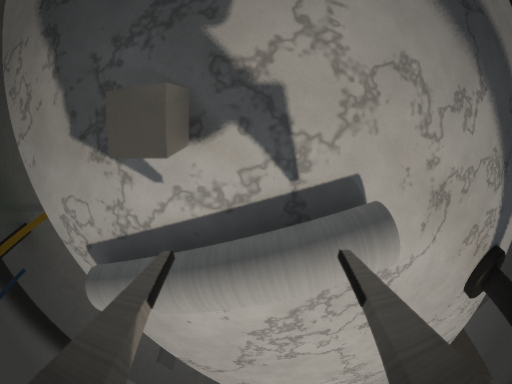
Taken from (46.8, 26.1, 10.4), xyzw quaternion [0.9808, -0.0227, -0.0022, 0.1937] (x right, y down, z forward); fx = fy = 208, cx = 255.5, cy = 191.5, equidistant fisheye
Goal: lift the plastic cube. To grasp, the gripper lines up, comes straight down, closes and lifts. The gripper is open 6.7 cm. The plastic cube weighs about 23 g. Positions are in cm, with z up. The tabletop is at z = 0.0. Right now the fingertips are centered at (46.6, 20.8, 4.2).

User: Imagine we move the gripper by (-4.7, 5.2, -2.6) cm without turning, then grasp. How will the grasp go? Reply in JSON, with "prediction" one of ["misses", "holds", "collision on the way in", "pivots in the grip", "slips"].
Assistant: {"prediction": "holds"}

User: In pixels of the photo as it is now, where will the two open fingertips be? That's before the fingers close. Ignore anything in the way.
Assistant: (96, 134) and (218, 119)

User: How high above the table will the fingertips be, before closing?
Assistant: 1.6 cm
